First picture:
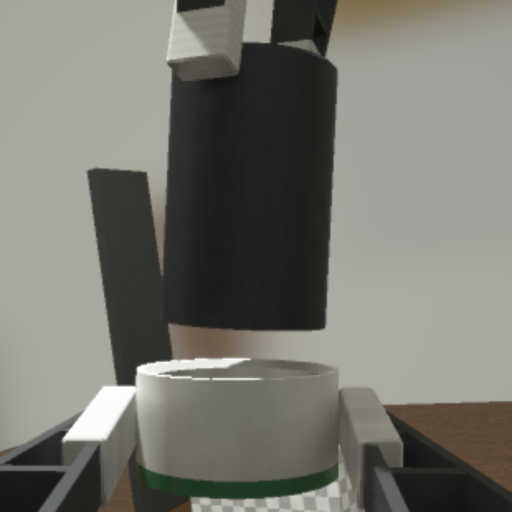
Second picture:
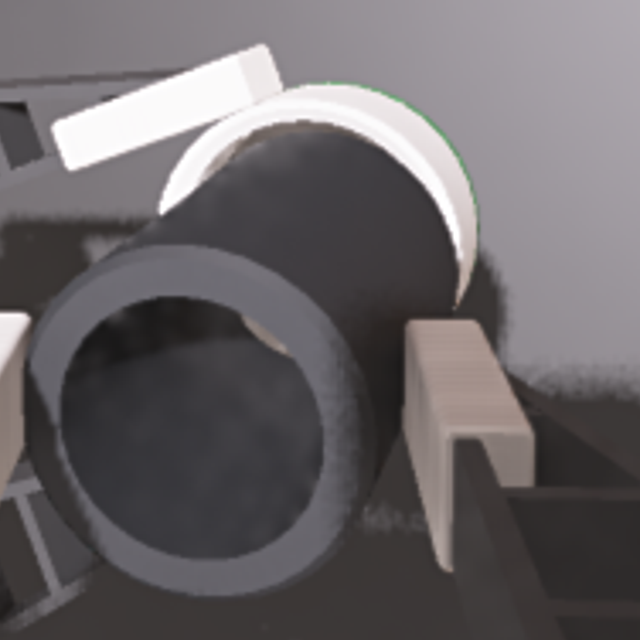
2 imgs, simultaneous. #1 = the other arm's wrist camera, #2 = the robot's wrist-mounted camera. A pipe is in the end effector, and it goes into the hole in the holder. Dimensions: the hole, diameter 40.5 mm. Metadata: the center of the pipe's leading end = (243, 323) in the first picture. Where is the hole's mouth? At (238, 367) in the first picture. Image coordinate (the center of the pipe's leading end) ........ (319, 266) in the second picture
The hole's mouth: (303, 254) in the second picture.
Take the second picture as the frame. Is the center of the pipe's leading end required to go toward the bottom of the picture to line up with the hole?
Yes
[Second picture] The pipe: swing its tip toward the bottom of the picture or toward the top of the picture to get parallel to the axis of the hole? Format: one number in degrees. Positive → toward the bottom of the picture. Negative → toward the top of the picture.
3.1
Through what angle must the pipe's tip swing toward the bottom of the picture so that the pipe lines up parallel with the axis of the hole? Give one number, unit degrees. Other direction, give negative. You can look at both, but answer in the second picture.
3.1
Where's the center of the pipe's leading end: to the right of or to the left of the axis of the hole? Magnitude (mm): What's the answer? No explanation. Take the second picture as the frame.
Right, 4.6 mm
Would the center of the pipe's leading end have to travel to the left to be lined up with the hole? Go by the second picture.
Yes
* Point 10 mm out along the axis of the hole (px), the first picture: (238, 325)
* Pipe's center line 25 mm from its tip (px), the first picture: (248, 219)
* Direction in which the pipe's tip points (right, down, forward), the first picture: [-0.05, 1.00, 0.01]
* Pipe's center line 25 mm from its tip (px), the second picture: (275, 321)
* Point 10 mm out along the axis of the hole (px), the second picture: (288, 269)
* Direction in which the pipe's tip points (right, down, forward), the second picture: [0.32, -0.17, 0.93]
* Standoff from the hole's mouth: 10.2 mm
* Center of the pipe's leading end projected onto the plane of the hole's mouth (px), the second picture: (334, 251)
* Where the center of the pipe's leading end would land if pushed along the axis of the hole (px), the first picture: (243, 365)
